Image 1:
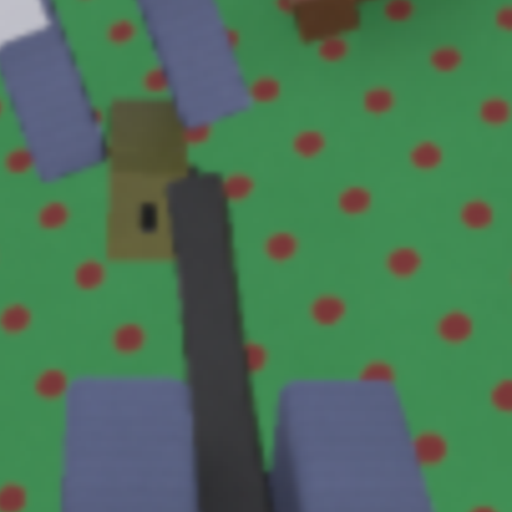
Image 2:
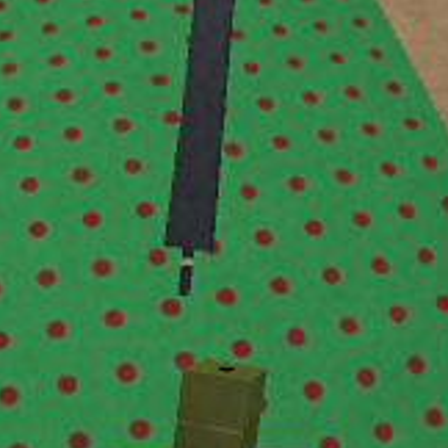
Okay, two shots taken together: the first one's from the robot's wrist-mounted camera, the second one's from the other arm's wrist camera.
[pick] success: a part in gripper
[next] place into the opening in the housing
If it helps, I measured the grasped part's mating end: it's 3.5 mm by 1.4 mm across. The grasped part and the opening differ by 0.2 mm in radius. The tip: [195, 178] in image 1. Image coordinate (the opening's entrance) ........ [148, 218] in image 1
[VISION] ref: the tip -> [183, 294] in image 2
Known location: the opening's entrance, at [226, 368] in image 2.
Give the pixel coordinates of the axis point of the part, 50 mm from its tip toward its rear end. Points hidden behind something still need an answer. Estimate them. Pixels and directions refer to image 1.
[228, 457]
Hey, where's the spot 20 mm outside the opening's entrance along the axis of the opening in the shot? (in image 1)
[152, 303]
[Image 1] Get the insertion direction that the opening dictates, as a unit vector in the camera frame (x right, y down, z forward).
[0.04, -0.36, 0.93]
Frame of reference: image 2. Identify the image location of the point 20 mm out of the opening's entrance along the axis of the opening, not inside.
[244, 222]
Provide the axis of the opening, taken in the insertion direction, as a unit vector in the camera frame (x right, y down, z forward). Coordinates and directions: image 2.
[-0.11, 0.99, 0.07]
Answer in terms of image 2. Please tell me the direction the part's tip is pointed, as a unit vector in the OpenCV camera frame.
[-0.11, 0.99, 0.07]
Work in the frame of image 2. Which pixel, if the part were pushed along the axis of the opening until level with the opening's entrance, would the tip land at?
[174, 374]
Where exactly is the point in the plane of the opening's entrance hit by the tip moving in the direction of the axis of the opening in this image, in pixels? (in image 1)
[190, 141]
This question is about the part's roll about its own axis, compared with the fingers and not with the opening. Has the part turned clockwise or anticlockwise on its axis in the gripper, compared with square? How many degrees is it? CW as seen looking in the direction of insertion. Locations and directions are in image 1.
Unclear from this view: somewhere between 13° clockwise and 31° anticlockwise. A closer look or another angle would help.
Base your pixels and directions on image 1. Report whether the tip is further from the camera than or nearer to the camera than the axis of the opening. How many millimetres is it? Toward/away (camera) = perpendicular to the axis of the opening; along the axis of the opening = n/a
Nearer, 9 mm
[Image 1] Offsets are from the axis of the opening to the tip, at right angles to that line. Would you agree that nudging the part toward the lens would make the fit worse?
Yes
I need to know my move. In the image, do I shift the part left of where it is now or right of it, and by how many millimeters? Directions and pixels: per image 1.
Left of it, 6 mm
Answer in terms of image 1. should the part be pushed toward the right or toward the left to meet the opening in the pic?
toward the left
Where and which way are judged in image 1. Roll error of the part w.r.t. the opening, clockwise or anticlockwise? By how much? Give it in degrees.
Unclear from this view: probably between 23° clockwise and 21° anticlockwise. I'd look again from closer, or from another side.
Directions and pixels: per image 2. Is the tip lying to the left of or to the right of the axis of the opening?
Left
